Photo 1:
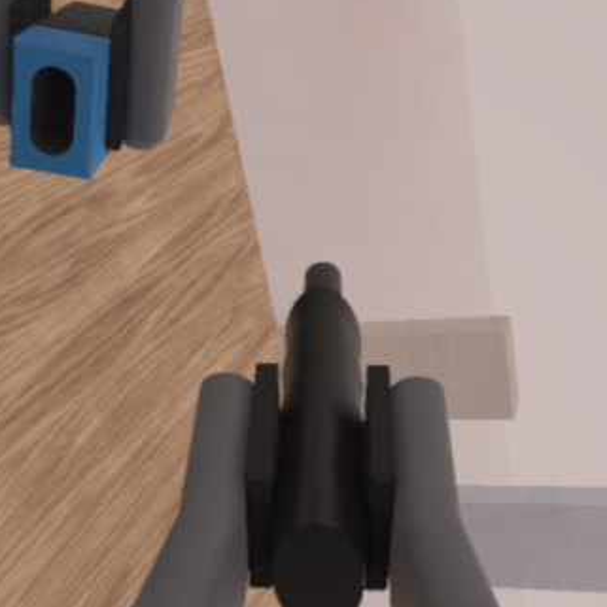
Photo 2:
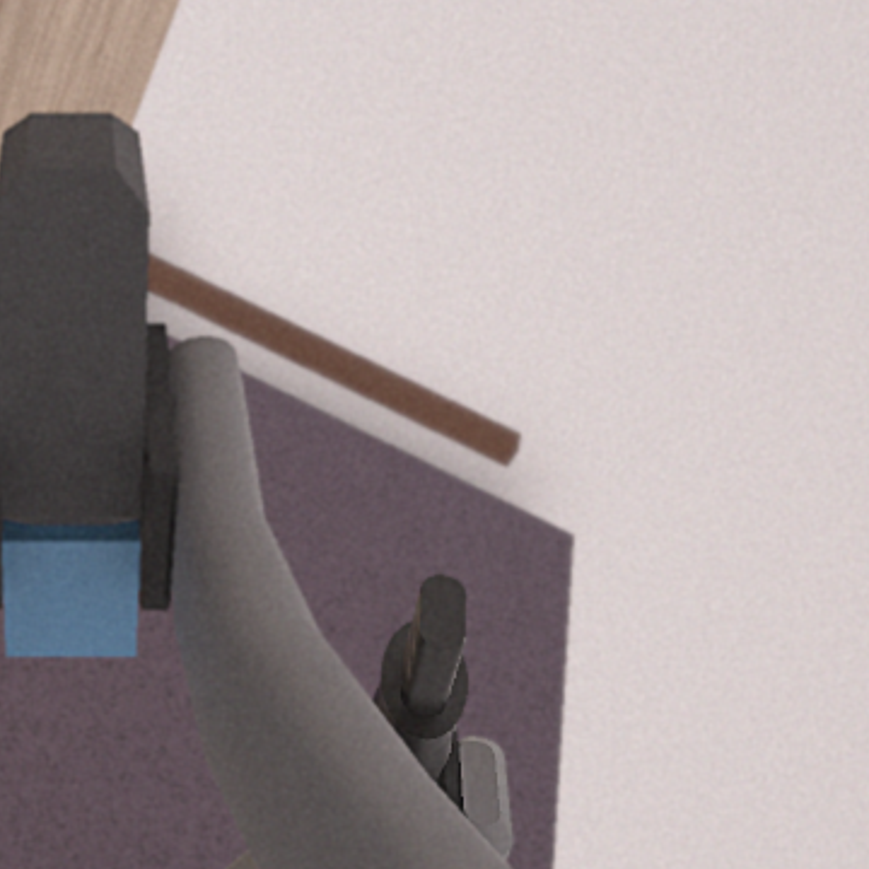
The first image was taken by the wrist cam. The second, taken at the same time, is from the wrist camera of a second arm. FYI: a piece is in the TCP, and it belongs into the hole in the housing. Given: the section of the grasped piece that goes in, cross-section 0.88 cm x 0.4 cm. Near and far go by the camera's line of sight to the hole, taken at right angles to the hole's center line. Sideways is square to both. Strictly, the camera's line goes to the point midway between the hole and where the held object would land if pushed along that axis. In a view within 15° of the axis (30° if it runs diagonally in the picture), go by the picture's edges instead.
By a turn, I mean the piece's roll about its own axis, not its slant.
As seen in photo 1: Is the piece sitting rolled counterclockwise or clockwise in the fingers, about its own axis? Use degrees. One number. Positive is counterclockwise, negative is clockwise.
4

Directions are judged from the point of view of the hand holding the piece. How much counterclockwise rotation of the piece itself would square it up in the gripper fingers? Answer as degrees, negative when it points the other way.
-4

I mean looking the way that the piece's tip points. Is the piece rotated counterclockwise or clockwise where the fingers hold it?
Counterclockwise
